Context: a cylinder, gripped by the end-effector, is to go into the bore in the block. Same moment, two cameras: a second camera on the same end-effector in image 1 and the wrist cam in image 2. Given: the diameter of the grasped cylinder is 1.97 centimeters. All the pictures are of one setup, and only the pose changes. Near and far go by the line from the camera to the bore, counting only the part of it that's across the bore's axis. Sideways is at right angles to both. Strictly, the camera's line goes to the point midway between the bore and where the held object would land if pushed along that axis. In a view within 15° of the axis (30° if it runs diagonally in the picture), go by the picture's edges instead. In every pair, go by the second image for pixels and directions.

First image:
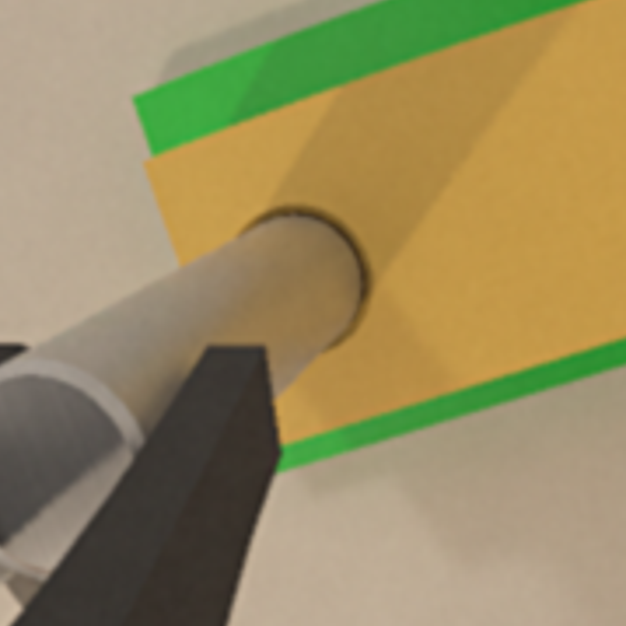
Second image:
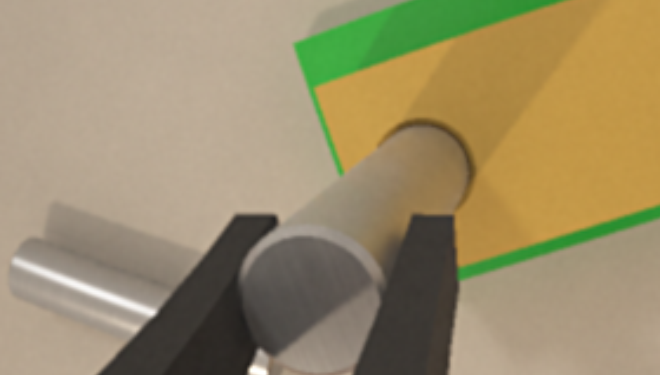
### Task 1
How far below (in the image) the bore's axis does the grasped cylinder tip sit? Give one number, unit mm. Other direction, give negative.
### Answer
0.1
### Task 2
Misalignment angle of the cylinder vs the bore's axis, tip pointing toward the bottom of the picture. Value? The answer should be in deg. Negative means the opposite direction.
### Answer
0.0
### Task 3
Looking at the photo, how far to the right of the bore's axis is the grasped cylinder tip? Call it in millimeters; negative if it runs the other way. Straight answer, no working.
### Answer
0.0
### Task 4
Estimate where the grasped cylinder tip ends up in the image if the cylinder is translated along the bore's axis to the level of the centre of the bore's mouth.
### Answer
[423, 170]

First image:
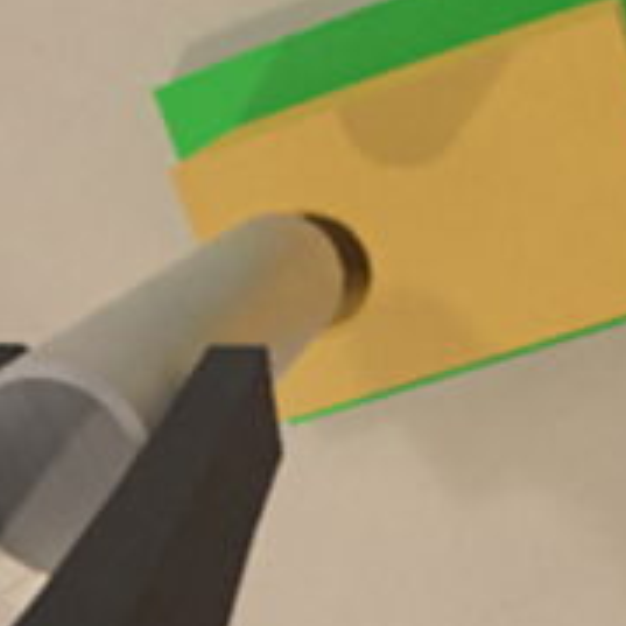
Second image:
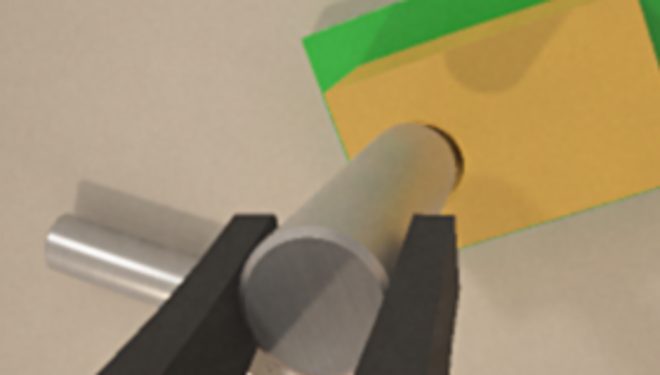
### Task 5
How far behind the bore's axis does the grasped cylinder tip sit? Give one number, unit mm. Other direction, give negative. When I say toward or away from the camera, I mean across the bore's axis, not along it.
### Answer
-6.3
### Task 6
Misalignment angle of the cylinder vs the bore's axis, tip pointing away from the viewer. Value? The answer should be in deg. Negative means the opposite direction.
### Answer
5.8
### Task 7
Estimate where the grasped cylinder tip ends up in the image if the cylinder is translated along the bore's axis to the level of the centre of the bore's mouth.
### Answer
[426, 139]

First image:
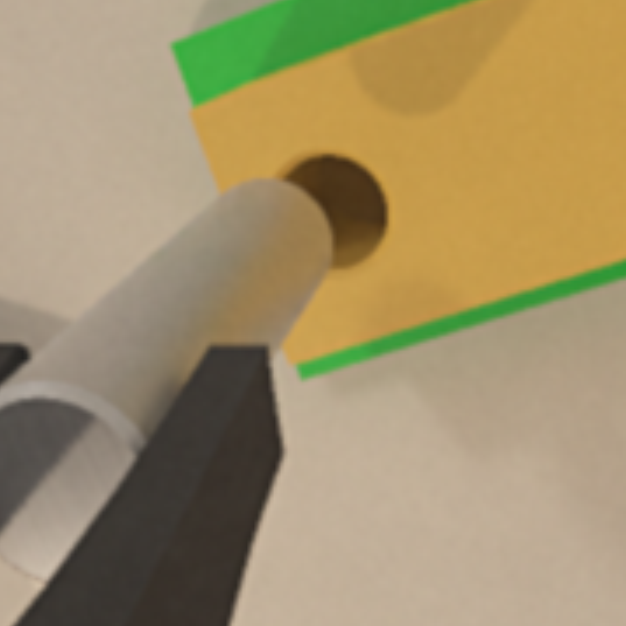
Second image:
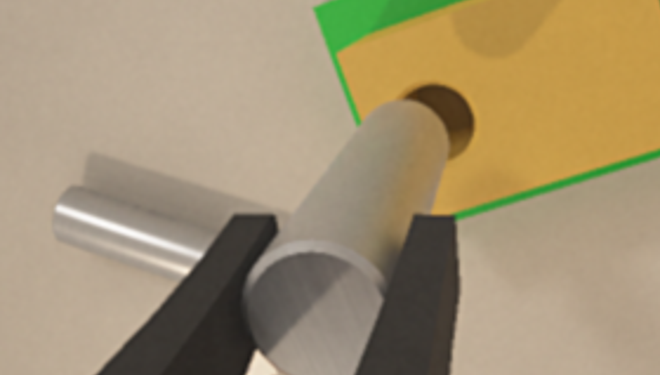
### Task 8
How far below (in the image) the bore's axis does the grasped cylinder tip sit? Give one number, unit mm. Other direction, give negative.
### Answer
-2.3
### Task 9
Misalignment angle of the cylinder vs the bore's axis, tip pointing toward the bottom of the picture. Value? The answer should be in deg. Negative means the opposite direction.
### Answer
0.2
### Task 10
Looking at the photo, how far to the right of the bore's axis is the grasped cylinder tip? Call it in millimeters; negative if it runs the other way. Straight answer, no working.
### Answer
-2.4
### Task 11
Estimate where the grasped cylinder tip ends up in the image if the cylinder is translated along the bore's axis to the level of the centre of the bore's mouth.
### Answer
[423, 115]
